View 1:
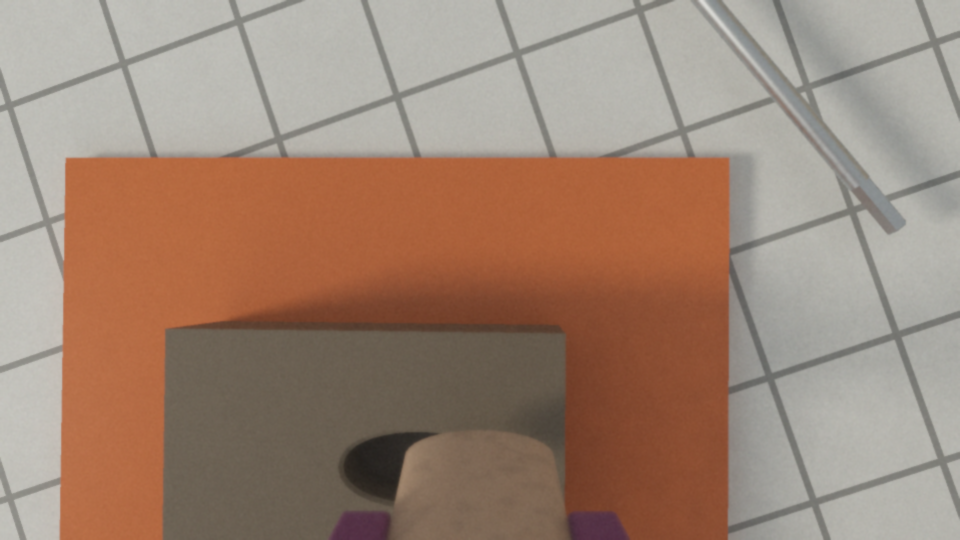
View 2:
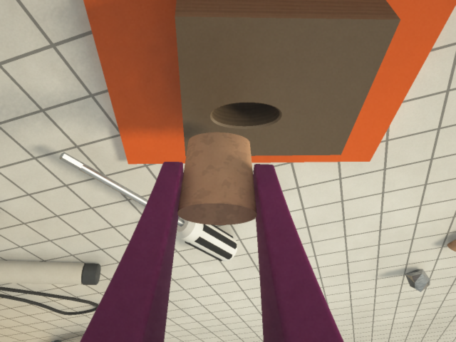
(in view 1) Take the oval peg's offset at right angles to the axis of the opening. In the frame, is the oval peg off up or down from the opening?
up
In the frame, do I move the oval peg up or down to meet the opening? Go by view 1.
down
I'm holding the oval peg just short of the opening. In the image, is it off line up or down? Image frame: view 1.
up
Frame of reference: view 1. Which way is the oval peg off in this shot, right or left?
It's off to the right.
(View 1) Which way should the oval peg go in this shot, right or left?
It should go left.
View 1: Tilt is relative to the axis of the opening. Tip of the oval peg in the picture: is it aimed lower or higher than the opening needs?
higher
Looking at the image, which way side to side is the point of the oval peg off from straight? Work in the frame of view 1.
Left
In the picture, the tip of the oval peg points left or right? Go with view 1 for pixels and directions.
left
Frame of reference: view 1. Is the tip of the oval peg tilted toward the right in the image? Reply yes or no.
no
